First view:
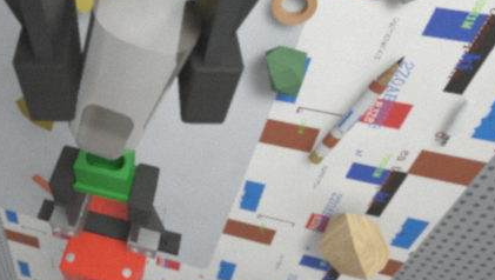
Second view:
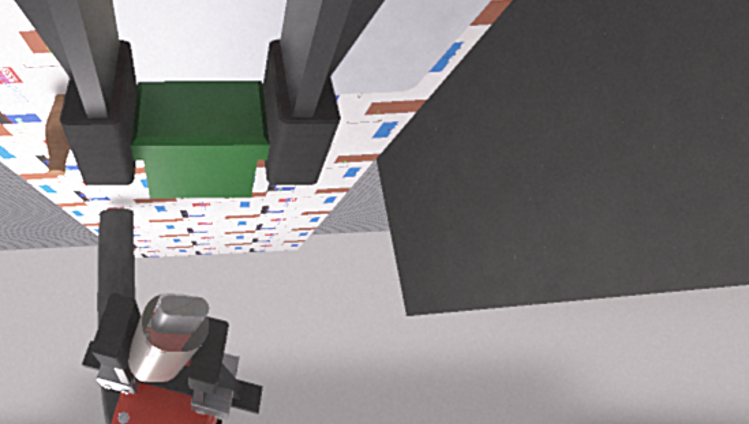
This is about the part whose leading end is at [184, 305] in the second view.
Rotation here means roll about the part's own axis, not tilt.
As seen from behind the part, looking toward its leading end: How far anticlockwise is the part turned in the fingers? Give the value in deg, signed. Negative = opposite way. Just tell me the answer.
-15

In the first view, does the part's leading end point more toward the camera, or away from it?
Away

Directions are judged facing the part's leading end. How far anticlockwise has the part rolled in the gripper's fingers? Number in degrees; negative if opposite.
15

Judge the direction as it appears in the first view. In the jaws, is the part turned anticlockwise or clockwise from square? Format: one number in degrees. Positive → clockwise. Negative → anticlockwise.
15

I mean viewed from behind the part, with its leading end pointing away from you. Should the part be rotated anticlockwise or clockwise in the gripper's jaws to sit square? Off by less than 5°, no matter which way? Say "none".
Anticlockwise
